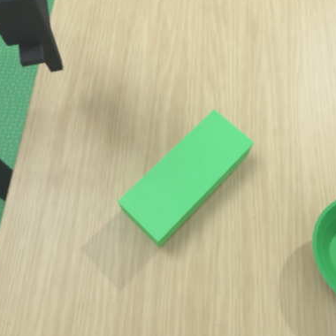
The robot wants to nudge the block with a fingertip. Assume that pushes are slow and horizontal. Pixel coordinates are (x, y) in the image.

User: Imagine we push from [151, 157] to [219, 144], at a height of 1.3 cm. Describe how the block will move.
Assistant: It slides, and turns clockwise by about 20° (seen from above).
